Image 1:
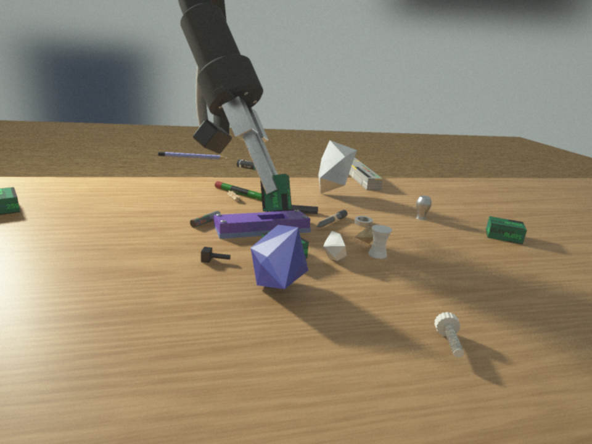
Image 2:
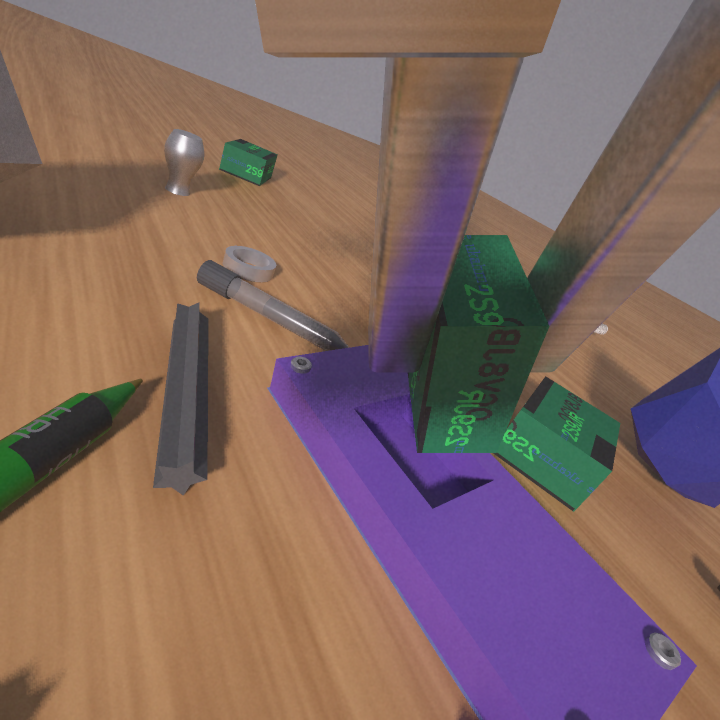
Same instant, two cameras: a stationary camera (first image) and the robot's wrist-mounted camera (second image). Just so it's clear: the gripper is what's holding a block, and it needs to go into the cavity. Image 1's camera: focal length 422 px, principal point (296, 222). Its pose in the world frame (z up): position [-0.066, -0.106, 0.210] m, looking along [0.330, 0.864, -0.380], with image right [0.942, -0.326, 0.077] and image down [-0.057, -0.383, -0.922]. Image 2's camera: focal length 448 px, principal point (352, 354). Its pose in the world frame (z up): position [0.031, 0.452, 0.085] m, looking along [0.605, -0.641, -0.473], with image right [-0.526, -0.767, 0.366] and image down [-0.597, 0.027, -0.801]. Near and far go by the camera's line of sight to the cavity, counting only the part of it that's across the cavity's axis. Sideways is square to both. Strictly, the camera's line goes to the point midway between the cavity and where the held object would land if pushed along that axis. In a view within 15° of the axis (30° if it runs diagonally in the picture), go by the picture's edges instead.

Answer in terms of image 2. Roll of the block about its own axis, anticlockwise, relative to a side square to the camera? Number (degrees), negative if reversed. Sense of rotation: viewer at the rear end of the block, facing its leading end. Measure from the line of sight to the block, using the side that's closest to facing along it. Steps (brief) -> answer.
Across its leading end, its midline runs from (411, 402) to (483, 402)
Square to the camera, that would run from (411, 393) to (483, 412)
So it's rolled about 19° anticlockwise
=> 19
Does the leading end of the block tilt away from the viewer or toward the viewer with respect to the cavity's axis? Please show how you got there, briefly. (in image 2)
If it were straight, the block would be seen about 56° from end-on
It's seen about 40° from end-on
Its rear end leans 56 - 40 = 16° toward the viewer, so its leading end points away from the viewer
=> Away
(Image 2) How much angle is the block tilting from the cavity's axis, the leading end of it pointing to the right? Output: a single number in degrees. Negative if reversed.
9
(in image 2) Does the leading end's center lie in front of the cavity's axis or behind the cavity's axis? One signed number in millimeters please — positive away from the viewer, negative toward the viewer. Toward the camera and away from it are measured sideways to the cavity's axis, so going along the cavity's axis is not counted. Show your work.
Image 2: leading end at (447, 402), cavity at (421, 442)
Image 1: leading end at (277, 210), cavity at (272, 216)
Let g be the gap along the axis, d the offset away from image 2's camera, and s the offset to the right in image 2
s ≈ 1.2 mm
In image 2 it looks 13.0 mm out along the axis: 0.76 g + 0.65 d = 13.0
In image 1 it looks 7.6 mm out along the axis: 0.97 g - 0.17 d - 0.19 s = 7.6
Solving: g = 9.6 mm, d = 8.8 mm
=> 8.8
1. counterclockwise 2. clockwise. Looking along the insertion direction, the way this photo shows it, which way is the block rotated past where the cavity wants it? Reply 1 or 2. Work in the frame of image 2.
2
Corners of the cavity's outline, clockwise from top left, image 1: (256, 215), (283, 213), (289, 218), (261, 219)
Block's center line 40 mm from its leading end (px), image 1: (274, 178)
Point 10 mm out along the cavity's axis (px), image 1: (272, 208)
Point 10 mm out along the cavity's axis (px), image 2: (435, 416)
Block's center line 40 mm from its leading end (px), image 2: (475, 284)
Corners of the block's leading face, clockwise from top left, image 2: (406, 360), (472, 360), (496, 452), (416, 452)
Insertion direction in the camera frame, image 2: [-0.26, 0.79, 0.55]
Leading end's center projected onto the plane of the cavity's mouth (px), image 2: (434, 427)
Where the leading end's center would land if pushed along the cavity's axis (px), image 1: (277, 218)
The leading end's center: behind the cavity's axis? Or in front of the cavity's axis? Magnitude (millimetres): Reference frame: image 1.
In front, 6.8 mm
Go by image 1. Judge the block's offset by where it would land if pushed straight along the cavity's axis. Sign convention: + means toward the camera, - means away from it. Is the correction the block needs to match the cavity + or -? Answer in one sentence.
The correction is -.
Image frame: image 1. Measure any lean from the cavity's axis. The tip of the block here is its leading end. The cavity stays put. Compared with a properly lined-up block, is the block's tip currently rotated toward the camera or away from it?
The tip is rotated 18° toward the camera.
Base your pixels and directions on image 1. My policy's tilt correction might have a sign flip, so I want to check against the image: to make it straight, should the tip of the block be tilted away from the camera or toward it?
The tip should be tilted away from the camera.
